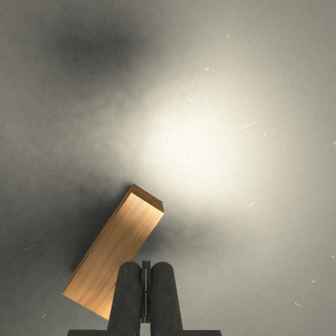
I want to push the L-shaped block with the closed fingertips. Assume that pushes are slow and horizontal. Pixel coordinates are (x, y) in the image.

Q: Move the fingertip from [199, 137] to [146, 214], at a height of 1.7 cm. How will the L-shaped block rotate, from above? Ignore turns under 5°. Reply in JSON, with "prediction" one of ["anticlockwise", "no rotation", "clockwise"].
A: {"prediction": "no rotation"}
